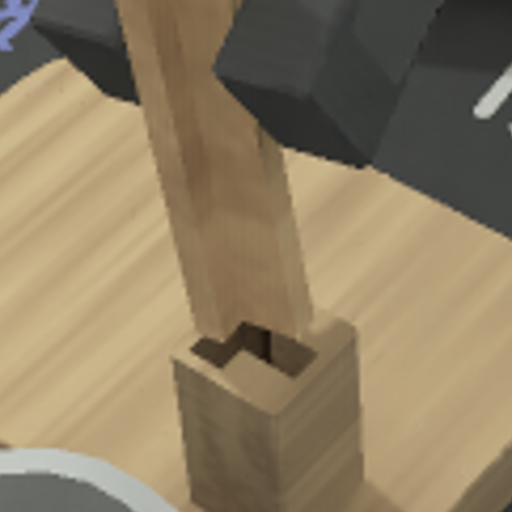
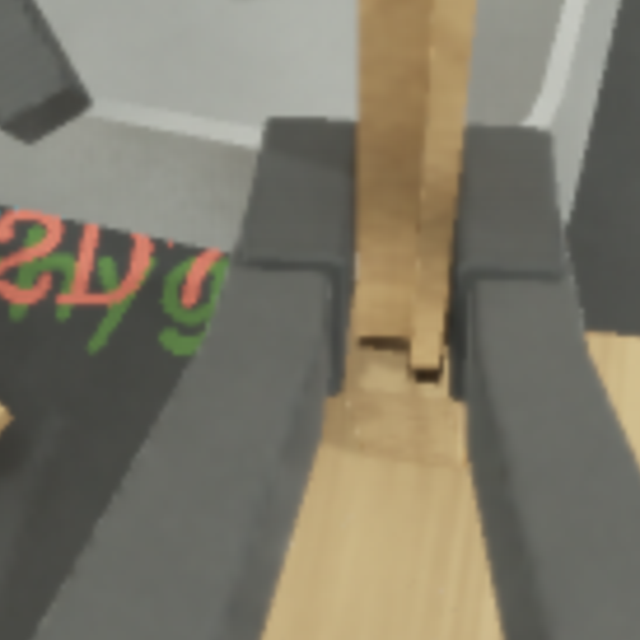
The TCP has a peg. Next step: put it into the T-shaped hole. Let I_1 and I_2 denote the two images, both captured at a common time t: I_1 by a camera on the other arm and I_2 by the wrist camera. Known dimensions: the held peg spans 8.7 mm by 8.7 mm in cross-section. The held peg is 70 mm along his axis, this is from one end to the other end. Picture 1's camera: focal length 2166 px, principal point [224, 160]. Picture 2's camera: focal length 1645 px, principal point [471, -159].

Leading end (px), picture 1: [264, 315]
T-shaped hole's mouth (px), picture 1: [264, 341]
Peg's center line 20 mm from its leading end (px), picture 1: [226, 139]
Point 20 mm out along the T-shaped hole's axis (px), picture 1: [249, 180]
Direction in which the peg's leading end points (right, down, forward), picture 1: [0.16, 0.76, 0.63]
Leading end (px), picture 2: [399, 324]
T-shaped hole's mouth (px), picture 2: [403, 336]
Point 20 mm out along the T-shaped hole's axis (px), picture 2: [383, 251]
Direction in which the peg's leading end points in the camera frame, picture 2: [-0.05, 0.63, 0.78]
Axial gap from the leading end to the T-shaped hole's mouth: 3.4 mm
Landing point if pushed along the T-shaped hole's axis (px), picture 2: [402, 337]
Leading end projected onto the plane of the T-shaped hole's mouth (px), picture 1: [266, 340]

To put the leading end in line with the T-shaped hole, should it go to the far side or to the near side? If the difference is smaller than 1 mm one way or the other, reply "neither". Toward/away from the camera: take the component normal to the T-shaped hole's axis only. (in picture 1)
neither

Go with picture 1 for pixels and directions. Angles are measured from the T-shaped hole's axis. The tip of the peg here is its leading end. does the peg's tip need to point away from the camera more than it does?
yes

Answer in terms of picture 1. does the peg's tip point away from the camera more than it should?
no

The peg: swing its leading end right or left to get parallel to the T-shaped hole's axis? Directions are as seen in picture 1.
Left

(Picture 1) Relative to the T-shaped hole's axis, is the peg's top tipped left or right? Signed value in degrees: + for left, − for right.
5
